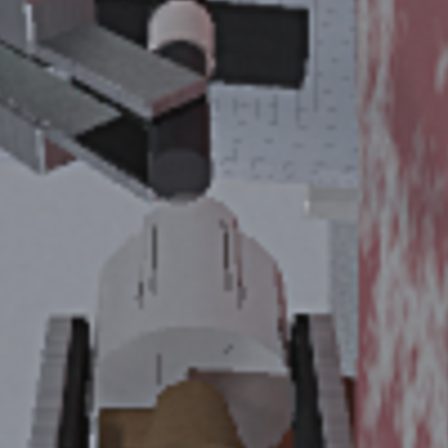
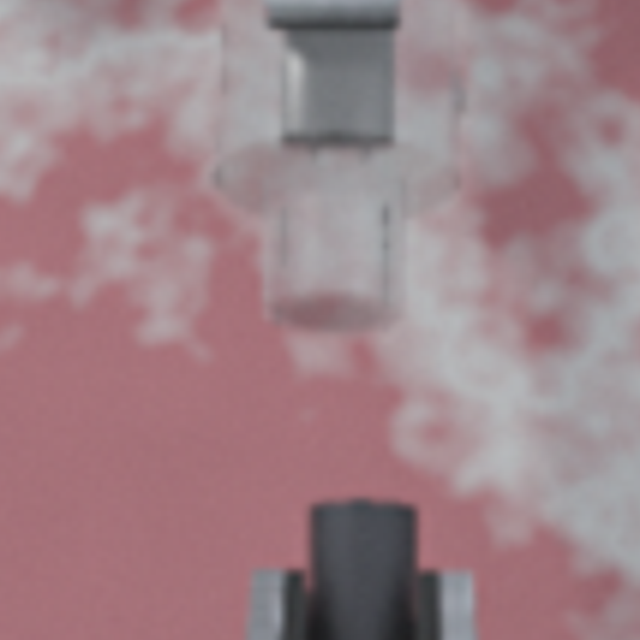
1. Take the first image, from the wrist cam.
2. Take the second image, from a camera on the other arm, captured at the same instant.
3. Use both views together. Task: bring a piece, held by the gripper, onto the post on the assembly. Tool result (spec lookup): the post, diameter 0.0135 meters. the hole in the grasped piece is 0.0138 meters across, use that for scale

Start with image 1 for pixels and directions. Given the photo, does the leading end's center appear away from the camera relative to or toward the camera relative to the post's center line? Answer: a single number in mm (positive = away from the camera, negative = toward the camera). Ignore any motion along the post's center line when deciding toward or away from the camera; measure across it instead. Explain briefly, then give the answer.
Image 1: leading end at (190, 233), post at (179, 177)
Image 2: leading end at (332, 315), post at (362, 508)
Let g be the gap along the axis, d the offset away from image 1's camera, and s the offset to the right in image 1
s ≈ 2.0 mm
In image 1 it looks 10.5 mm out along the axis: 0.55 g + 0.84 d - 0.01 s = 10.5
In image 2 it looks 25.0 mm out along the axis: 0.98 g - 0.17 s = 25.0
Solving: g = 25.9 mm, d = -4.4 mm
Answer: -4.4
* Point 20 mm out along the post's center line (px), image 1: (179, 233)
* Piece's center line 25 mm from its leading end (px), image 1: (190, 321)
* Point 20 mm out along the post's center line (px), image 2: (364, 353)
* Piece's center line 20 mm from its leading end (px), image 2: (335, 173)
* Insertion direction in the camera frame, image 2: [-0.01, 0.97, -0.24]
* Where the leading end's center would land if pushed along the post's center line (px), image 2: (329, 511)
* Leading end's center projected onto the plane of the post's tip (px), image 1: (189, 160)
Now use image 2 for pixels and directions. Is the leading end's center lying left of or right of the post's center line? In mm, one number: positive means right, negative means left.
-4.1
